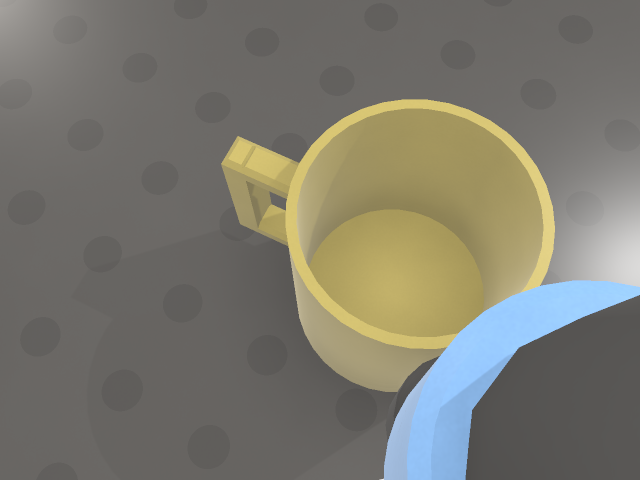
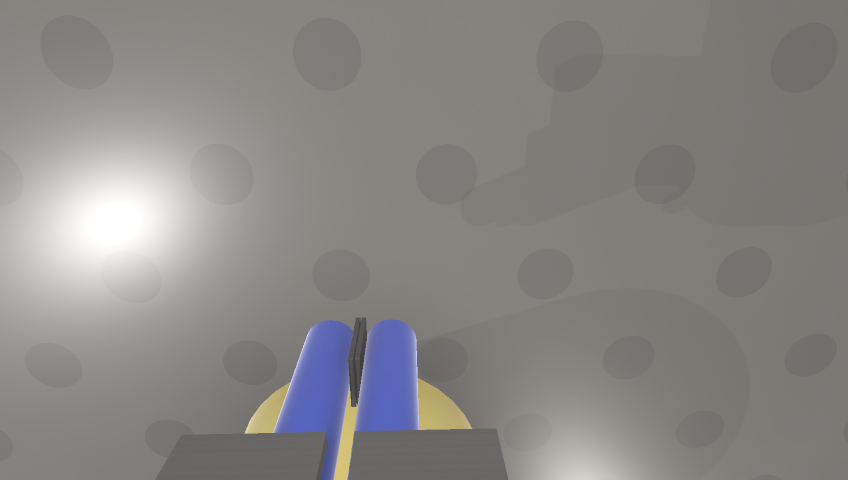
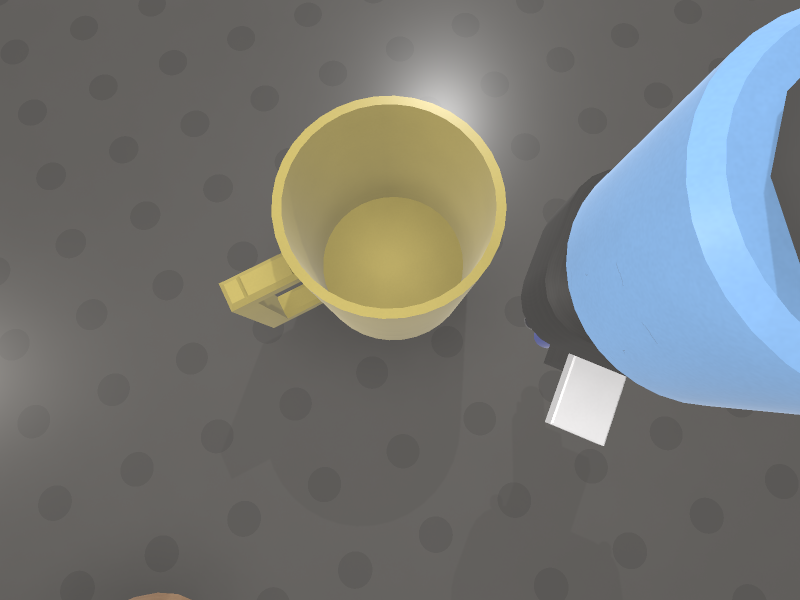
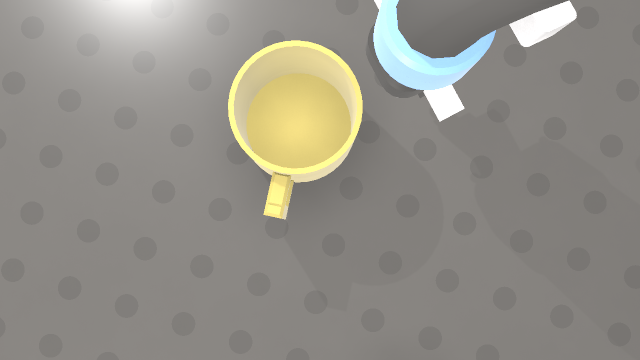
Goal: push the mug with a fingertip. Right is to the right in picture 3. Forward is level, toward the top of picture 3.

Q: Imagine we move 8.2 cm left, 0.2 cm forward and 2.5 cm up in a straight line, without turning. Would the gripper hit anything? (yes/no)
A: yes
